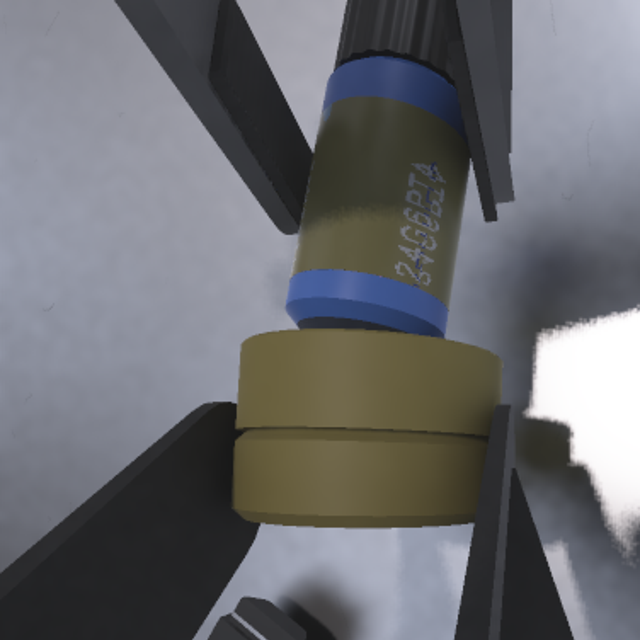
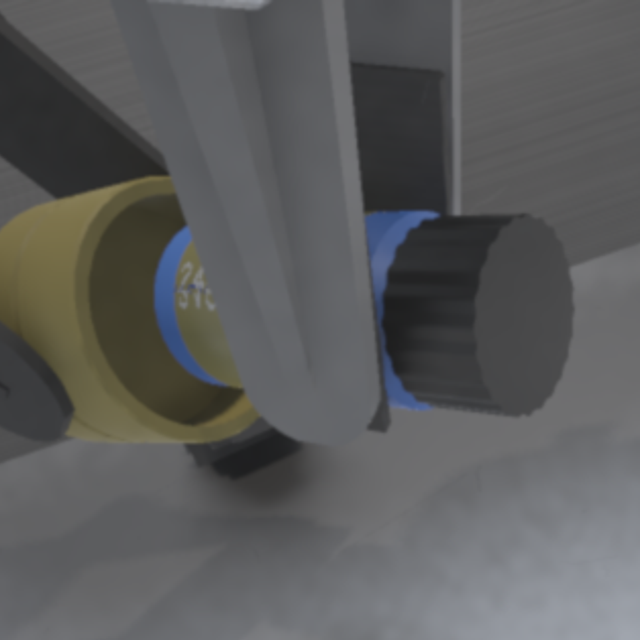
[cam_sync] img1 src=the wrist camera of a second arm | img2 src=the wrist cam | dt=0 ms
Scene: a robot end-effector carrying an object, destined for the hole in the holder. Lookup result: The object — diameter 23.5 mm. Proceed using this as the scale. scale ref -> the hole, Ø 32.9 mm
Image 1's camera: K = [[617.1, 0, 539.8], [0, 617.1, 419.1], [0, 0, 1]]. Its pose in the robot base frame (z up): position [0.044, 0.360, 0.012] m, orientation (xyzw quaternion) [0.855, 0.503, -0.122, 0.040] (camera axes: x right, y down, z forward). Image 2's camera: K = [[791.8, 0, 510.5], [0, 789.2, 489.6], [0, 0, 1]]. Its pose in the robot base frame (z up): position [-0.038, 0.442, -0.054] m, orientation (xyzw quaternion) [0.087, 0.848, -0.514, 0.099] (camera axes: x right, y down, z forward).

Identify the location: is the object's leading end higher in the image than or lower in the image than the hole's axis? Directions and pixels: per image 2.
higher
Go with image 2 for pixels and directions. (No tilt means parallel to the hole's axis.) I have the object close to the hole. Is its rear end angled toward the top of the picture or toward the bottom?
Bottom
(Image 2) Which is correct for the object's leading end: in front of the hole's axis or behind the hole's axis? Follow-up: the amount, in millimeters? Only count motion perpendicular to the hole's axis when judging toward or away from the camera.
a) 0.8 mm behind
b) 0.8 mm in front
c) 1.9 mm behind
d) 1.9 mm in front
c
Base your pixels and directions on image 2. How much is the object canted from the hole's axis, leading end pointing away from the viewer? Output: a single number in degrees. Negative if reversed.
2
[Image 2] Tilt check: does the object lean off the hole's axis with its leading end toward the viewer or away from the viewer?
away
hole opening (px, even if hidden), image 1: [378, 355]
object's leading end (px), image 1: [365, 338]
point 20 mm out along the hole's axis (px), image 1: [384, 226]
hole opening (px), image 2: [197, 313]
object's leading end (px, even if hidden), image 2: [218, 302]
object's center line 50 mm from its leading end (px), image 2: [516, 318]
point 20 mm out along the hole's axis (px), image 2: [299, 301]
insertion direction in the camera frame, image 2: [-0.87, -0.03, 0.50]
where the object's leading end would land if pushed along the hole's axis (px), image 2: [206, 304]
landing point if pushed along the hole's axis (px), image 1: [364, 355]
